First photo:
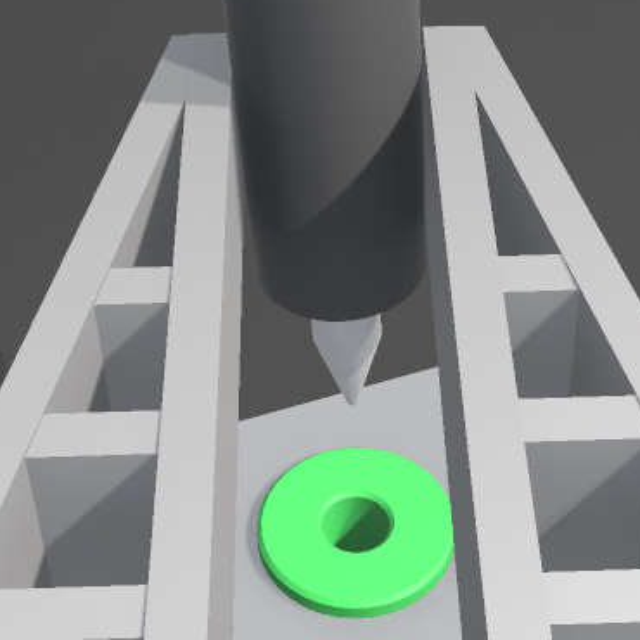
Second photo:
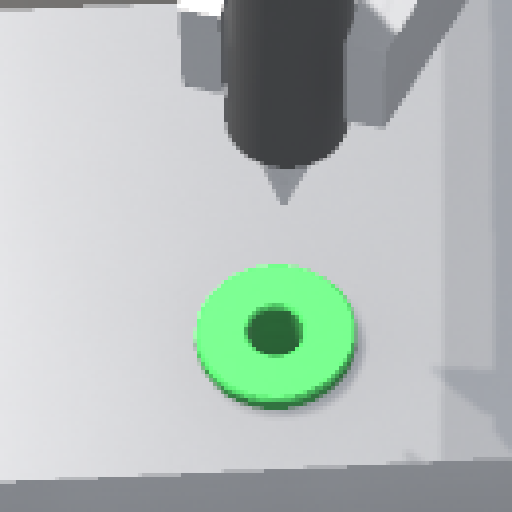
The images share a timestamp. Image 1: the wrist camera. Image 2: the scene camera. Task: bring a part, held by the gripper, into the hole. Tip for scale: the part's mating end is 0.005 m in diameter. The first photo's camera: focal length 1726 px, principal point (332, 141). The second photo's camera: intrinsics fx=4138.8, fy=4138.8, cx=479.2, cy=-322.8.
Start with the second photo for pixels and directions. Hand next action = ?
Shift the part 1.0 mm left and 3.2 mm closer to the camera. Then push it straight in.
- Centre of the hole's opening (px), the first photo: (355, 521)
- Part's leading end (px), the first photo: (352, 401)
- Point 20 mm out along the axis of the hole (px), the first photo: (351, 359)
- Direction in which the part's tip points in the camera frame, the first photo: [0.06, 0.76, 0.64]
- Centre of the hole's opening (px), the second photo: (276, 330)
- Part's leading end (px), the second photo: (283, 202)
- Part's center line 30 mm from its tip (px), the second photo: (290, 27)
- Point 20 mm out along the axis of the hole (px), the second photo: (273, 222)
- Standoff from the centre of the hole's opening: 18.9 mm
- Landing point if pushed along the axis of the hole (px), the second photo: (285, 304)
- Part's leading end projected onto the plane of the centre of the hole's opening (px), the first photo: (356, 554)
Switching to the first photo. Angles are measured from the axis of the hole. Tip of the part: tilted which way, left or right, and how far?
2° to the right
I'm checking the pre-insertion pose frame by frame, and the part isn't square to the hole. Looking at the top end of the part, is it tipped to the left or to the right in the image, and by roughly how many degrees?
To the left, about 2°
